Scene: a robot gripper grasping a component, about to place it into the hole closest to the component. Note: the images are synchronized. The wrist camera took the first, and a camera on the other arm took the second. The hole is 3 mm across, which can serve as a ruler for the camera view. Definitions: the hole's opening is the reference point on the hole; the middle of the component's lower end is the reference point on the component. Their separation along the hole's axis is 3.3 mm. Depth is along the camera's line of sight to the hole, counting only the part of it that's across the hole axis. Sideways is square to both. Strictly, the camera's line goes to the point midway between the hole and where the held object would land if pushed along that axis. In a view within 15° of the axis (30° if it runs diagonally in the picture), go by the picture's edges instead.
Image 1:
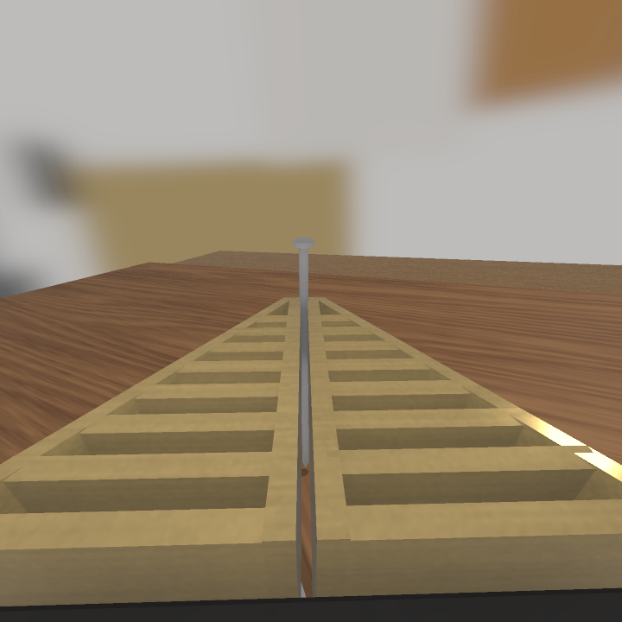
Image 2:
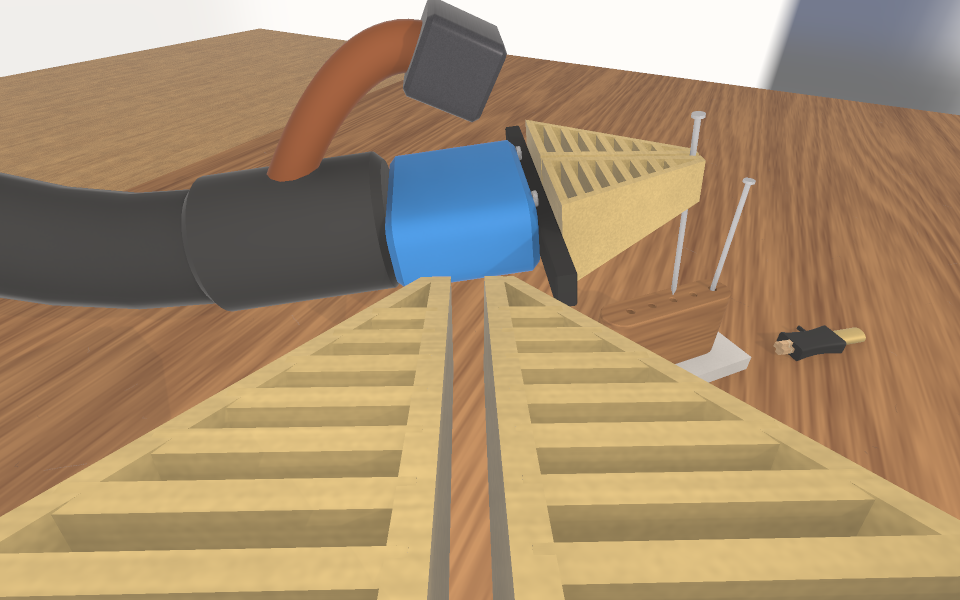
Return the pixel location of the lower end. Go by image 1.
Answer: (305, 467)
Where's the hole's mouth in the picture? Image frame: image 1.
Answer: (303, 471)
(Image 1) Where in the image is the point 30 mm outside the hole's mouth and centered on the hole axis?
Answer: (295, 395)
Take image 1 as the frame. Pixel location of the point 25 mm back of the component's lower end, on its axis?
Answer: (305, 412)
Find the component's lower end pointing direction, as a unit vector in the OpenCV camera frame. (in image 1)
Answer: [0.00, 0.87, 0.50]
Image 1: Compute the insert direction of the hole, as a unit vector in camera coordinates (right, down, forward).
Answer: [0.06, 0.93, 0.36]
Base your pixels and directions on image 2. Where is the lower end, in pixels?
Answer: (673, 294)
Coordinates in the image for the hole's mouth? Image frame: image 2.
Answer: (673, 299)
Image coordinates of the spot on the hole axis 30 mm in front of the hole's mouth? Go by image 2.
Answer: (692, 235)
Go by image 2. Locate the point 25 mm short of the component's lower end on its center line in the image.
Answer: (680, 243)
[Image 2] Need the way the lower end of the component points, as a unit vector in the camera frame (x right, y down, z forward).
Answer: [0.11, 0.77, 0.63]
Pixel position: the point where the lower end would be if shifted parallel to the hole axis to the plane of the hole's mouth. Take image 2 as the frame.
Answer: (671, 301)
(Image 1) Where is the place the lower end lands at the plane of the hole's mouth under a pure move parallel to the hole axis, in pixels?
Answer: (306, 474)
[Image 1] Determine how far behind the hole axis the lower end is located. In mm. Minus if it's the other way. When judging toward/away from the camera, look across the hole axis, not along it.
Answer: -1.4
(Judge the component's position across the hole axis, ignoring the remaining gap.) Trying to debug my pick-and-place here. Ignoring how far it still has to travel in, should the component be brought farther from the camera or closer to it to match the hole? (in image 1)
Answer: Farther
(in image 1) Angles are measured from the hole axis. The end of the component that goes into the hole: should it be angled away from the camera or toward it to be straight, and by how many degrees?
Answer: Toward the camera, 9°
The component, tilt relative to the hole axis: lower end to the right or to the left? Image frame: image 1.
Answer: left
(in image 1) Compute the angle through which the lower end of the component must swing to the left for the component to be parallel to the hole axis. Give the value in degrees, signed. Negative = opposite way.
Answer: -3
